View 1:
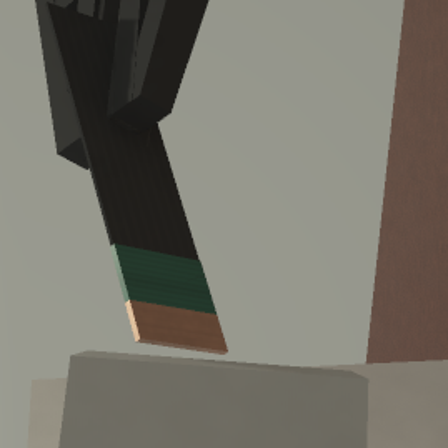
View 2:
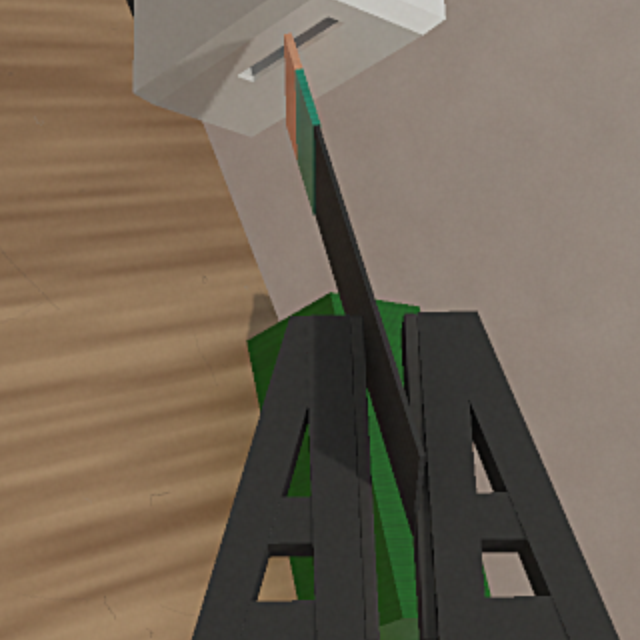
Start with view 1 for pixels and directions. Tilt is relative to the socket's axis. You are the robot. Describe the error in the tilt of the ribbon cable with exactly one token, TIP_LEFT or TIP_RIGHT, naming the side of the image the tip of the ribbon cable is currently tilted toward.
TIP_RIGHT

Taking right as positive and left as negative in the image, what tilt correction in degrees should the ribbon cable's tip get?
-18.9°

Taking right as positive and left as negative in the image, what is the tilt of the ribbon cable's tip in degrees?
18.9°
